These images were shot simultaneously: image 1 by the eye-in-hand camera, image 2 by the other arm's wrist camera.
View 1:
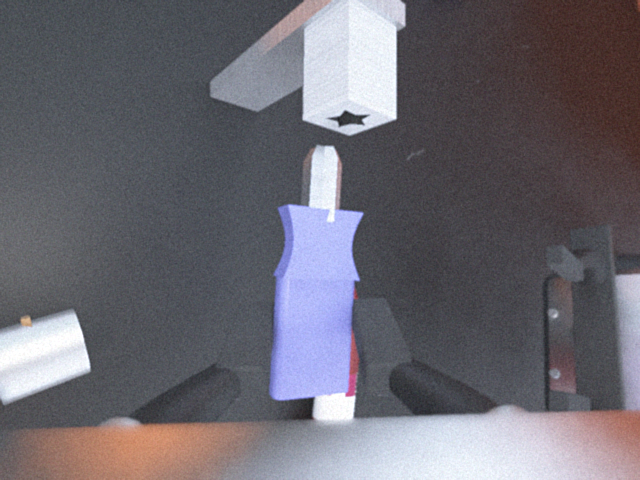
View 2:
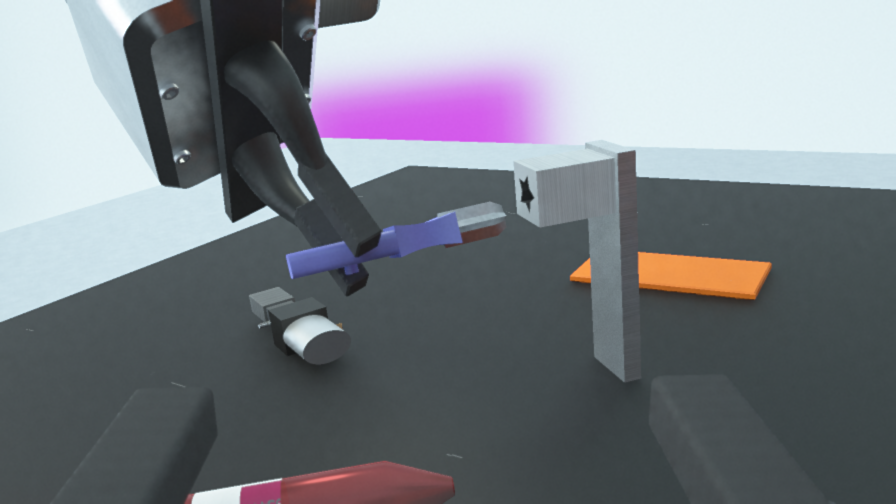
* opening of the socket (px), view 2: (526, 193)
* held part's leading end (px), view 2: (502, 216)
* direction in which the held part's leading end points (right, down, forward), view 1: [0.06, -1.00, 0.03]
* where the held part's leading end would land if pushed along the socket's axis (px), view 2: (524, 212)
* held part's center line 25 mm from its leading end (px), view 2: (419, 236)
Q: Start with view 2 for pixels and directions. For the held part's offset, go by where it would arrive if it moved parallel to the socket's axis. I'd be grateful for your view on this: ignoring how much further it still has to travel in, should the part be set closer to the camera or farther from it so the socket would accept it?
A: closer
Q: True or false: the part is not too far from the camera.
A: False
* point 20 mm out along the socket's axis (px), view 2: (459, 205)
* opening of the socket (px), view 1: (349, 119)
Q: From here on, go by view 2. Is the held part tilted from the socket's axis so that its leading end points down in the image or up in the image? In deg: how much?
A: 3° up
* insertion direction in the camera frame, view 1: [0.01, -1.00, 0.06]
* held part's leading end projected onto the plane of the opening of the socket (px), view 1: (324, 123)
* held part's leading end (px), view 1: (324, 148)
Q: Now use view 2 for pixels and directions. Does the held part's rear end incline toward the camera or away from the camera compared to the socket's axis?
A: away
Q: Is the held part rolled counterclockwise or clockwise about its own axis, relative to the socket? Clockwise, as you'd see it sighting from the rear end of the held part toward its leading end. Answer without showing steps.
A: counterclockwise
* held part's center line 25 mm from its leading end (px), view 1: (318, 245)
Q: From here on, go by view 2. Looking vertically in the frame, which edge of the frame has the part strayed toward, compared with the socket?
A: The bottom edge
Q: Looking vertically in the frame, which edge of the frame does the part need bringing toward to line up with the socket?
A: The top edge
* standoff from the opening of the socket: 7 mm
